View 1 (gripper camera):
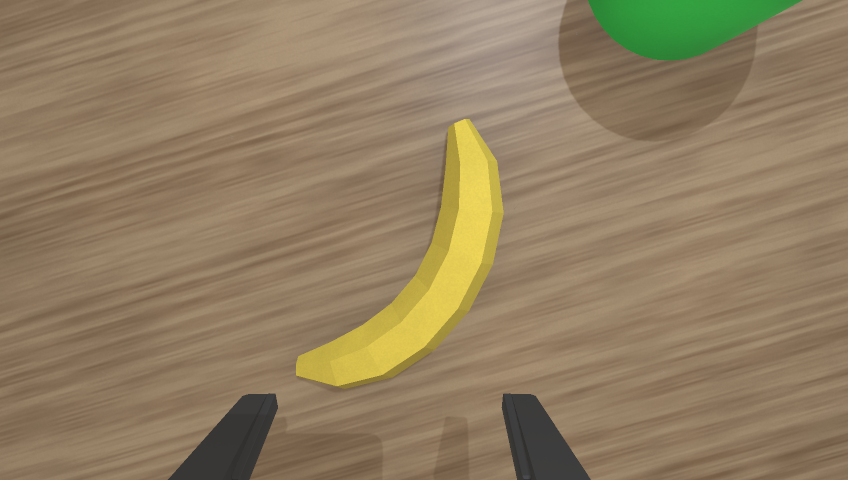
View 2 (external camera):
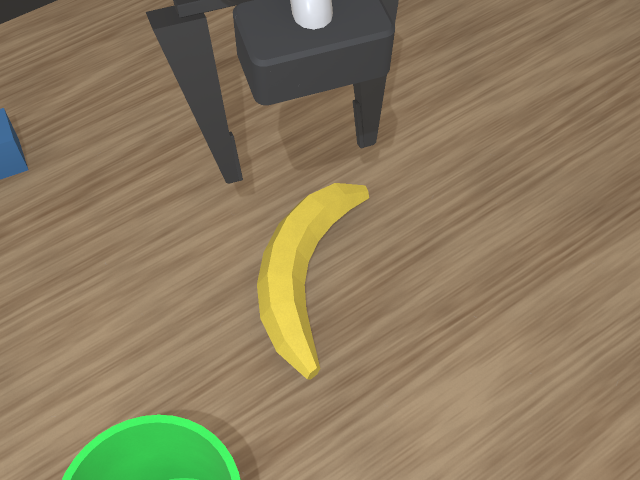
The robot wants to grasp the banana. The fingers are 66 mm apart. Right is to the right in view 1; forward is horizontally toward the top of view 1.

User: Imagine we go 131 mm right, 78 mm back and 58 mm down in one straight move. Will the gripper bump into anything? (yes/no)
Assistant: no
